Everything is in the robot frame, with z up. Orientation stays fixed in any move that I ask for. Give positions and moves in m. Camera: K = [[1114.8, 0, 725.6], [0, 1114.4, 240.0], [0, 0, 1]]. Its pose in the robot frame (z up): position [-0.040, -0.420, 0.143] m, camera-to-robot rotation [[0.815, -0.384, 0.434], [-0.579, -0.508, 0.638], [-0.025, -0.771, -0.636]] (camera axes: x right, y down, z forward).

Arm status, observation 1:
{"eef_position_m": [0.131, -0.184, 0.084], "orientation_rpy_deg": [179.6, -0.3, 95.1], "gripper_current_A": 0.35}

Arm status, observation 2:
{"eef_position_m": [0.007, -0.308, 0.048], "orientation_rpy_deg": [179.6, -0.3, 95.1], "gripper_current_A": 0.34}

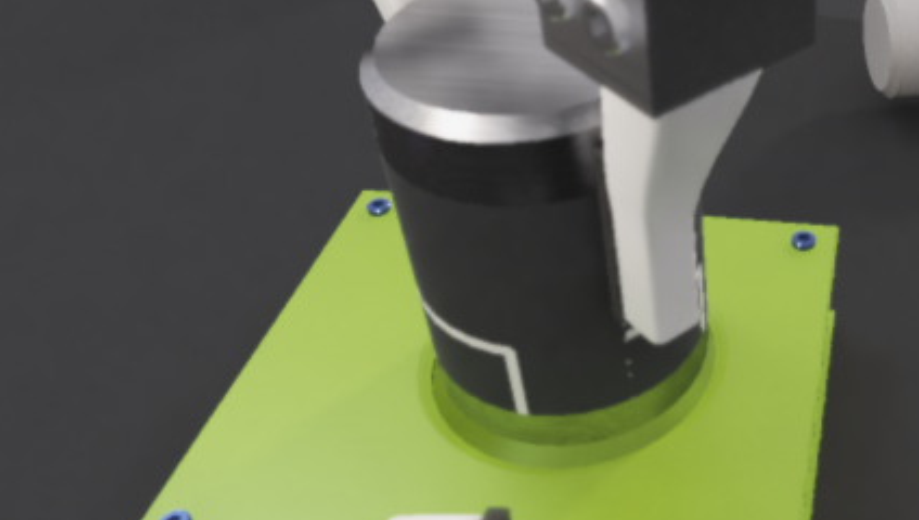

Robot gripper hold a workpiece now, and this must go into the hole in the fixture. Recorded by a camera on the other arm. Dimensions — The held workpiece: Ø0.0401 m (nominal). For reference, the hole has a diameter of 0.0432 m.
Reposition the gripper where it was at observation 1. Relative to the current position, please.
[0.124, 0.124, 0.036]
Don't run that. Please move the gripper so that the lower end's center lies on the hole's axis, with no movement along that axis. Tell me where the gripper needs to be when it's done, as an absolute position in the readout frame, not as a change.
[0.007, -0.307, 0.048]
